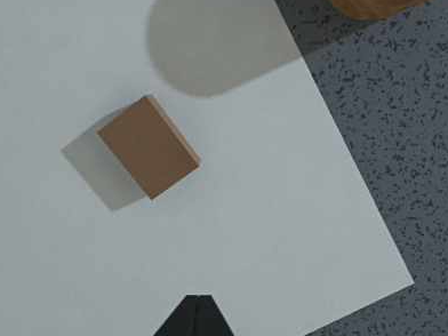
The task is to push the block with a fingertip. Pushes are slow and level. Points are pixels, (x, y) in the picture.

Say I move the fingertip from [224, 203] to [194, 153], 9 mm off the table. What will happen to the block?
It slides, and turns counterclockwise by about 15° (seen from above).
